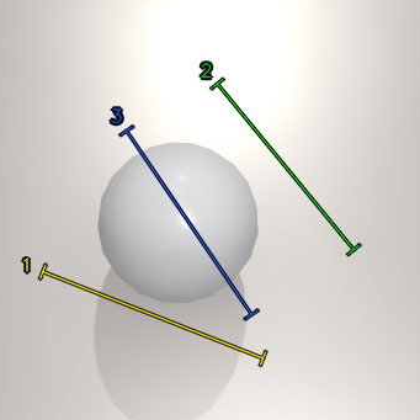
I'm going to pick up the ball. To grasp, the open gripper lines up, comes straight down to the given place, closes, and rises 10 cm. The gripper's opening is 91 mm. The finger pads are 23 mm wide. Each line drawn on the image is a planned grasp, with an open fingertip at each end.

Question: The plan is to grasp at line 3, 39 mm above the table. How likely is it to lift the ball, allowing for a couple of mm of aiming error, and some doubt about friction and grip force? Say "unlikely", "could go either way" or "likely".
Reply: likely
